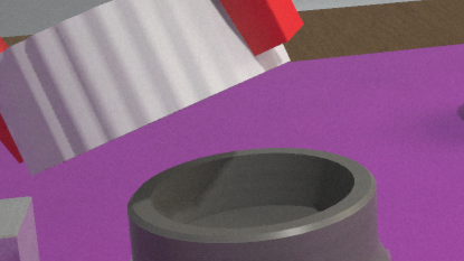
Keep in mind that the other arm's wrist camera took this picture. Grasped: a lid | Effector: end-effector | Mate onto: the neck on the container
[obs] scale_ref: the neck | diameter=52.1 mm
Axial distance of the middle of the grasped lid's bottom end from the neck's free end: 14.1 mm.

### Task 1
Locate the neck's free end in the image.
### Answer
(254,187)
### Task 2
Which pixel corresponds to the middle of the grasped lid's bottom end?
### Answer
(165,116)
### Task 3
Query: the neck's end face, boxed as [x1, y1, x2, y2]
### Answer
[132, 147, 370, 235]
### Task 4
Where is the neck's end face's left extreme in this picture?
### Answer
(132,201)
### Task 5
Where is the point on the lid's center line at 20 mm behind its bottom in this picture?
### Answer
(125,32)
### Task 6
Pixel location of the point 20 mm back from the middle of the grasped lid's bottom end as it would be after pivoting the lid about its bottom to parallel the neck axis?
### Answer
(157,26)
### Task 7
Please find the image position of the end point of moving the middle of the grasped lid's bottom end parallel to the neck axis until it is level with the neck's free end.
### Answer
(171,177)
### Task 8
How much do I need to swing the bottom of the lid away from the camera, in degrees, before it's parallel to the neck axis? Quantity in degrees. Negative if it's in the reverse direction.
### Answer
17
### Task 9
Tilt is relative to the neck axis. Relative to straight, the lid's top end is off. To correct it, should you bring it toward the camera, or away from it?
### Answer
toward
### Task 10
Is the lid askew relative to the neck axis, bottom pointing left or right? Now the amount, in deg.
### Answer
Right, 20°
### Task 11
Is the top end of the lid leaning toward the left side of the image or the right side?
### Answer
Left side
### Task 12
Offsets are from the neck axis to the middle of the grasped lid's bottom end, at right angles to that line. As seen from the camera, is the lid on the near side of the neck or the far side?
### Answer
far
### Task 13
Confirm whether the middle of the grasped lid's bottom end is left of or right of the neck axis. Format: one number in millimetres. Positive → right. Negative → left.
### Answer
-17.2
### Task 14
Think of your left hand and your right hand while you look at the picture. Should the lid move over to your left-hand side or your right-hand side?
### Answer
It should move over to the right-hand side.
